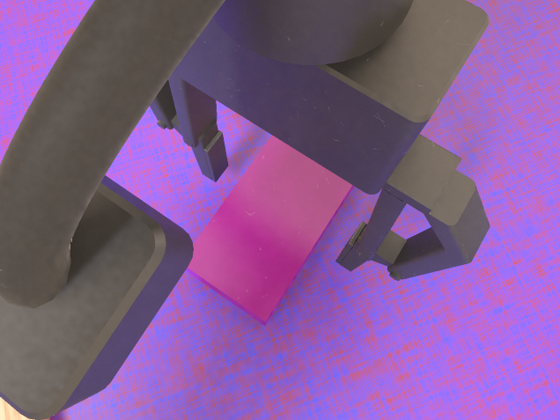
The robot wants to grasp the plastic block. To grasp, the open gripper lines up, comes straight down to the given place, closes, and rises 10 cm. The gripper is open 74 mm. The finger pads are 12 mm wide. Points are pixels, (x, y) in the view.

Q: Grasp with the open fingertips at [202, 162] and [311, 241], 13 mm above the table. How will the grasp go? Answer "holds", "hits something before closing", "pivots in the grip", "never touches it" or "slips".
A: hits something before closing
